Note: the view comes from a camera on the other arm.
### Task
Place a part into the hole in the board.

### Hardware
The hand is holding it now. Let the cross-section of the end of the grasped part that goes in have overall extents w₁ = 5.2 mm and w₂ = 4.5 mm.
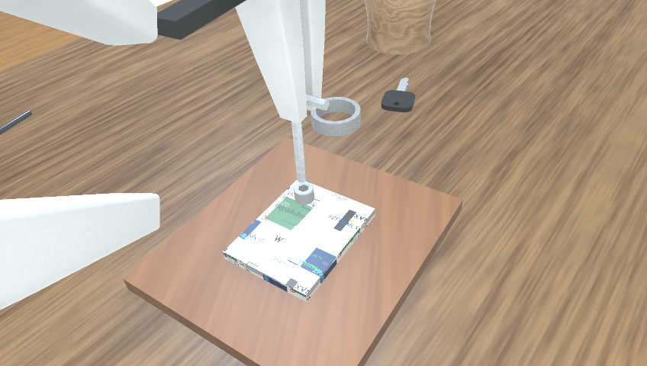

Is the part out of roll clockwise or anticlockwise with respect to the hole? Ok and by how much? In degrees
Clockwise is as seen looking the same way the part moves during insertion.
Can't tell exactly from this view: probably between 6.0° clockwise and 30.0° anticlockwise. A closer look or another angle would help.
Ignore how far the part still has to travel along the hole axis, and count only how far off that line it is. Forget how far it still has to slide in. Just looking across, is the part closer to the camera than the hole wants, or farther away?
farther away
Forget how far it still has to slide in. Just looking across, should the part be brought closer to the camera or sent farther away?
closer
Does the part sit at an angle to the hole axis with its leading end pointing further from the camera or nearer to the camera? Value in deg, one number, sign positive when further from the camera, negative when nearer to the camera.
-1.1
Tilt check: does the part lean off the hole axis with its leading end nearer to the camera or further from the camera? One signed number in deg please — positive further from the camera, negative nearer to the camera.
-1.1
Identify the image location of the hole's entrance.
(303, 187)
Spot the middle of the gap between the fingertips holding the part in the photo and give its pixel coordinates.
(301, 111)
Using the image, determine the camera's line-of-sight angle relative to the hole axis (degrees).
48.7°
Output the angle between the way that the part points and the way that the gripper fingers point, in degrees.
4.3°
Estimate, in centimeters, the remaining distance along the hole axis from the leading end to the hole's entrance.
0.31 cm
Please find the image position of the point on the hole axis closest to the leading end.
(303, 183)
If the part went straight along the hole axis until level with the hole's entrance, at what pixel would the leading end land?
(302, 184)
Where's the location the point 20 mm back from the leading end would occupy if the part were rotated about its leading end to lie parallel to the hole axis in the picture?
(298, 149)
